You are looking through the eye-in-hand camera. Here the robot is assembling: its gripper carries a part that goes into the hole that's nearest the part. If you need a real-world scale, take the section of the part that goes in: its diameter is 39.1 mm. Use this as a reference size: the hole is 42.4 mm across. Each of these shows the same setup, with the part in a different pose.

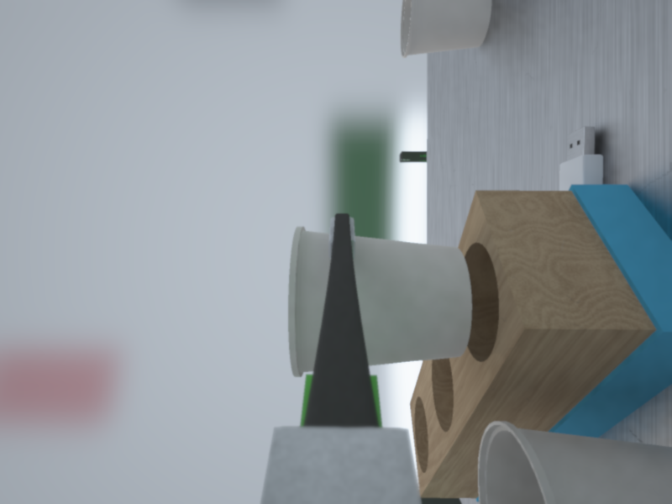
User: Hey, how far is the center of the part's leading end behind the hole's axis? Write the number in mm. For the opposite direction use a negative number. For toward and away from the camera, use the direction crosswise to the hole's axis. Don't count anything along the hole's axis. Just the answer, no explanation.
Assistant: 0.0

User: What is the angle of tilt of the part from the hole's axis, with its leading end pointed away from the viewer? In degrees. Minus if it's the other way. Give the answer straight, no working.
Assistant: 0
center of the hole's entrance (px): [476, 301]
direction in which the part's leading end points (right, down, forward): [1.00, 0.00, -0.01]
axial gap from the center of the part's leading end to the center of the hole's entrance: 7.8 mm

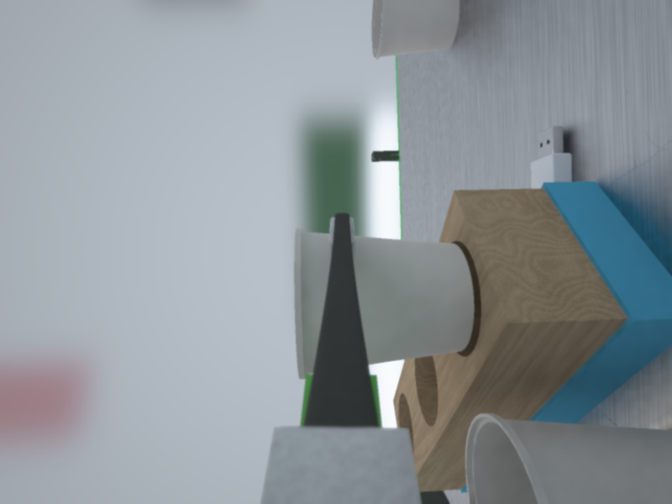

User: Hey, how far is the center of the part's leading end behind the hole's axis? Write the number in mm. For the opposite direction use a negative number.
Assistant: -1.4

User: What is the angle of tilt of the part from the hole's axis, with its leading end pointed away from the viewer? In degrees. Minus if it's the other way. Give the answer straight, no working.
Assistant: 0
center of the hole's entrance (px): [457, 297]
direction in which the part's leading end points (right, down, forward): [1.00, -0.03, 0.05]
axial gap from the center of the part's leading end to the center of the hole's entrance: 2.2 mm

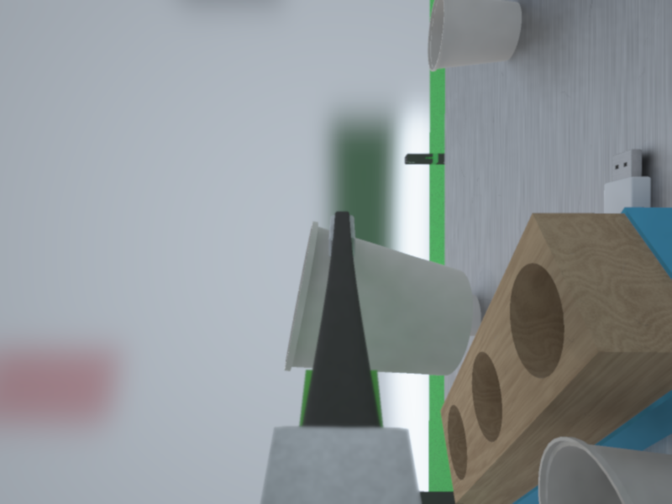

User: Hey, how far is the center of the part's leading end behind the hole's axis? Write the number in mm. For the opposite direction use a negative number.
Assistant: -2.0

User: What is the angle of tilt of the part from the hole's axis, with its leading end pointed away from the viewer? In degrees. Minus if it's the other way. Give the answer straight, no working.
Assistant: 8
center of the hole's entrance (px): [533, 319]
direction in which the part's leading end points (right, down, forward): [0.98, 0.19, 0.09]
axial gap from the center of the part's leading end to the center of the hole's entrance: 32.2 mm

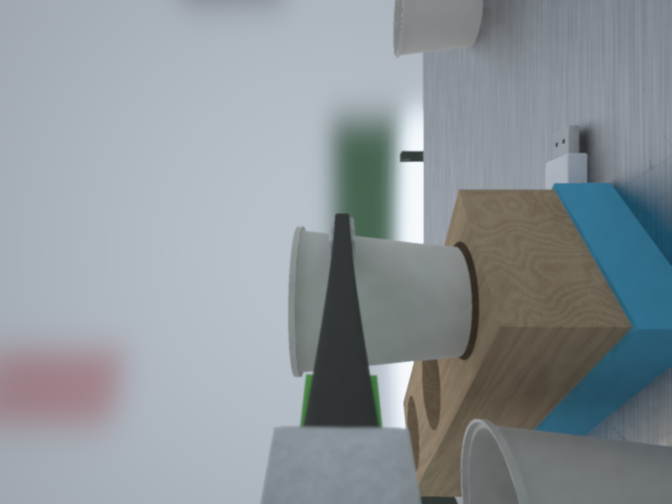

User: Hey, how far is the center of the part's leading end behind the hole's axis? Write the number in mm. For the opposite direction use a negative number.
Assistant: -0.6

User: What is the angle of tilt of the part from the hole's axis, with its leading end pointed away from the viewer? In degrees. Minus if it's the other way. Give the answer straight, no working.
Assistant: 0
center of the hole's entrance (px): [459, 299]
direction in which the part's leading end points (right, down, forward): [1.00, 0.00, -0.01]
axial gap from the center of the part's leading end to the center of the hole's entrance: 2.1 mm
